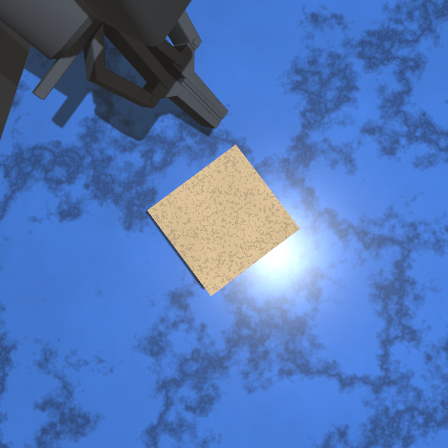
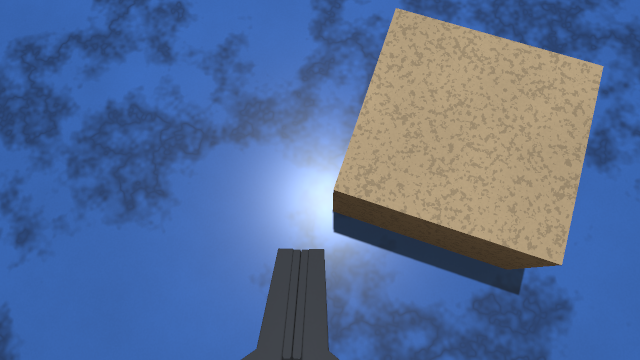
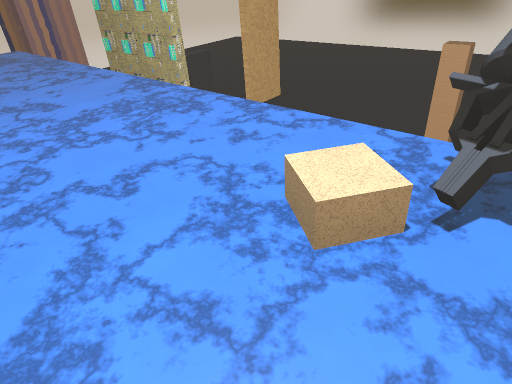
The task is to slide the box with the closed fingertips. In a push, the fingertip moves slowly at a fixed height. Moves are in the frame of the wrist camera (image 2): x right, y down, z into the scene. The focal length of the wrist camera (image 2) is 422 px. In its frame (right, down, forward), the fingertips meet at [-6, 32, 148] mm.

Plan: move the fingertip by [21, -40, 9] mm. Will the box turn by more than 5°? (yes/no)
yes
